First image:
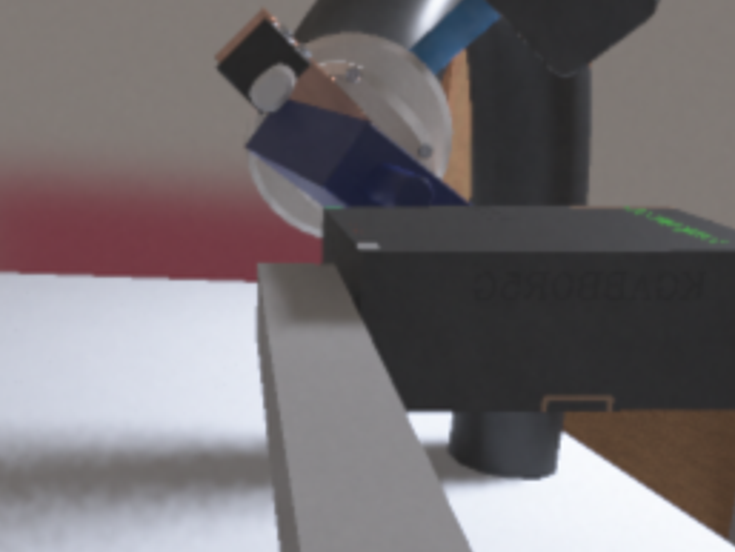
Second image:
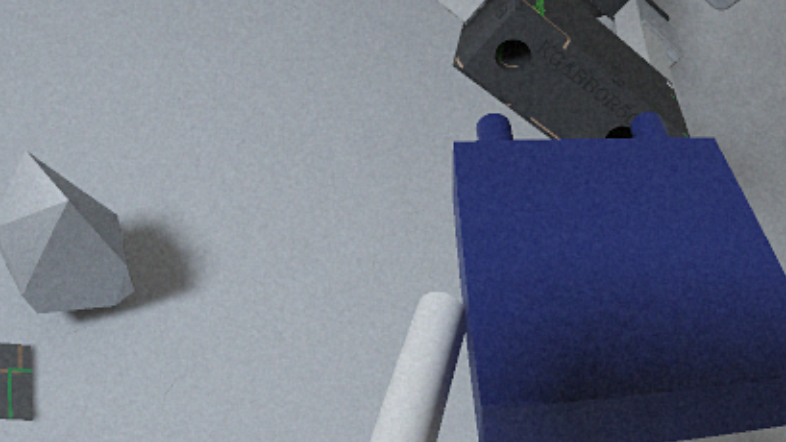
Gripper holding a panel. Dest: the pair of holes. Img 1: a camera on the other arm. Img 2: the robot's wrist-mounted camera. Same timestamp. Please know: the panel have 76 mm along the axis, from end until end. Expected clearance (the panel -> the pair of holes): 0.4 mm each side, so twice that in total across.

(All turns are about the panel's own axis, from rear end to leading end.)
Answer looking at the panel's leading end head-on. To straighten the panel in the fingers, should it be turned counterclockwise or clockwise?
Clockwise
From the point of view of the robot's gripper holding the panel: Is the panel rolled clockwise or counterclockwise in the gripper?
Clockwise
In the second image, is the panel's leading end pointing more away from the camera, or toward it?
Away
